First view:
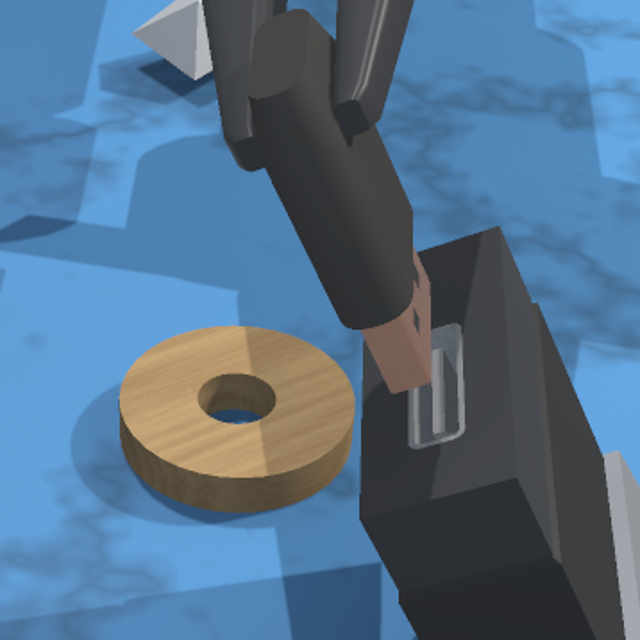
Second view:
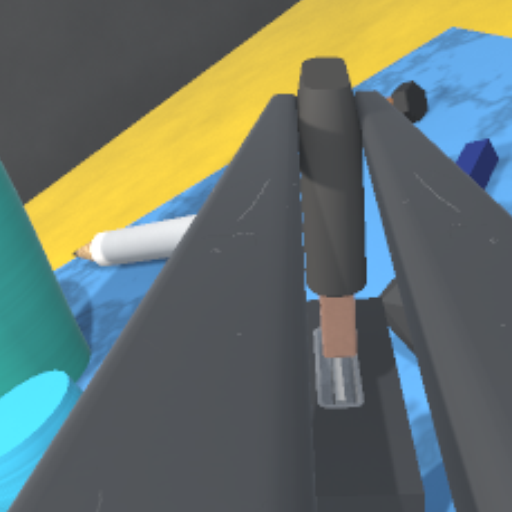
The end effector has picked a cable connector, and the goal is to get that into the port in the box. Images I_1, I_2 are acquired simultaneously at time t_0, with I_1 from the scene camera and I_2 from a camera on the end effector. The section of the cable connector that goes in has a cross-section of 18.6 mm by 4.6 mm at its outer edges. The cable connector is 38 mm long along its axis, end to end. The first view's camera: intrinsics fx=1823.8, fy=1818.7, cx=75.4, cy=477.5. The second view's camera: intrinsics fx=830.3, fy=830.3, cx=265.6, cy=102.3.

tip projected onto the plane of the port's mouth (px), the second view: (337, 364)
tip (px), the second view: (336, 321)
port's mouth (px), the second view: (336, 364)

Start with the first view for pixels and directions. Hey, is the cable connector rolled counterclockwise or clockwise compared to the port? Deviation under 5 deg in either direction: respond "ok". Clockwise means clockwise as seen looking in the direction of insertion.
ok
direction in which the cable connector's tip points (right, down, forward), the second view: [0.06, 0.95, 0.30]
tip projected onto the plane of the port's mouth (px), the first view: (434, 384)
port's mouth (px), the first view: (435, 384)
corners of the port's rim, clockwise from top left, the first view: (413, 339), (455, 326), (459, 433), (414, 446)
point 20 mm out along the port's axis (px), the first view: (371, 251)
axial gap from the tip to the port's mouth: 7.3 mm
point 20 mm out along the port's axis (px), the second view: (332, 243)
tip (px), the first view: (411, 337)
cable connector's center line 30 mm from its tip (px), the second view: (327, 130)
